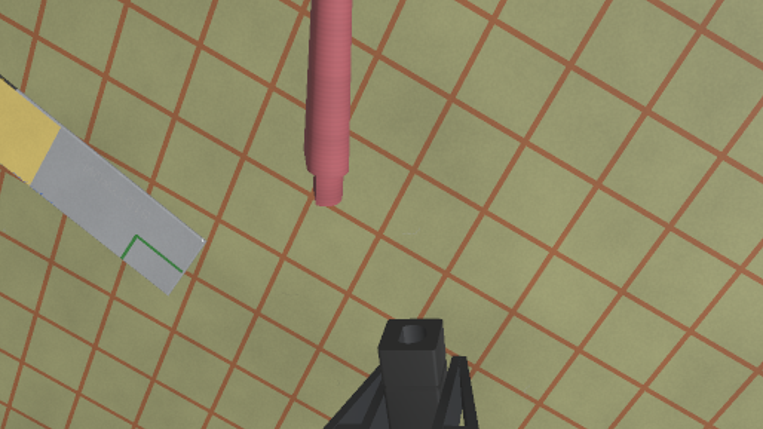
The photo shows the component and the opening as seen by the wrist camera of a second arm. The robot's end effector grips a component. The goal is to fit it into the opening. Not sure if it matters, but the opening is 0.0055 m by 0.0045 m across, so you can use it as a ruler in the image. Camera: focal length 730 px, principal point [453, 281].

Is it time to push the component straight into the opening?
Not yet. Tilt the component's back end 11° left and 8° away from the camera, pivoting on its tip. Twist it 20° clockwise, as seen from its back end. Shift the component 9.8 mm right and 6.0 mm away from the camera. Then push it straight in.
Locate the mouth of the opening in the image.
[410, 334]
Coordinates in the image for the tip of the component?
[324, 198]
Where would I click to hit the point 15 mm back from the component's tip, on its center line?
[328, 93]
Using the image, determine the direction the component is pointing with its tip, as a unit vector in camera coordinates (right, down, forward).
[-0.13, 0.81, 0.57]
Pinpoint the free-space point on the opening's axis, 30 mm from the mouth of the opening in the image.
[389, 158]
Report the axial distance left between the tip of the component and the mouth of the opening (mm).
27.6
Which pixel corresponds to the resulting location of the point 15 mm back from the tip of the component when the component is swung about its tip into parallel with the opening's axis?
[306, 88]
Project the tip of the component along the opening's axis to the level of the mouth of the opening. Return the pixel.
[352, 363]
